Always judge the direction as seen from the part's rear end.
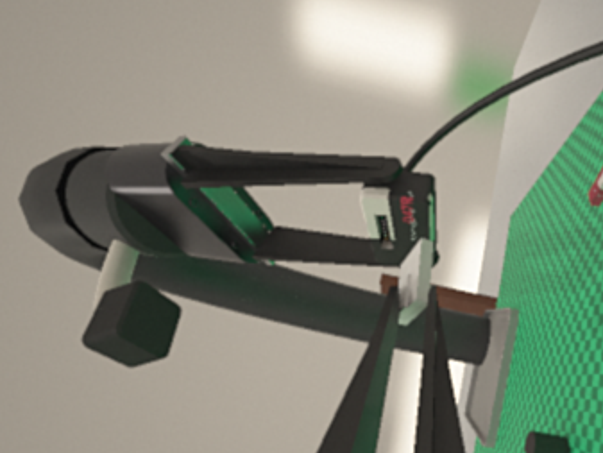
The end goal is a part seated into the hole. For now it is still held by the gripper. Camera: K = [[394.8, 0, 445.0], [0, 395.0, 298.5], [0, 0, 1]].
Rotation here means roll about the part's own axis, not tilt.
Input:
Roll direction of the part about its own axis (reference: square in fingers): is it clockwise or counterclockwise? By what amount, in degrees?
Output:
clockwise, 26°
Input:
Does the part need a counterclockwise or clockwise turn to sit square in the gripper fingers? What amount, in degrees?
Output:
counterclockwise, 26°
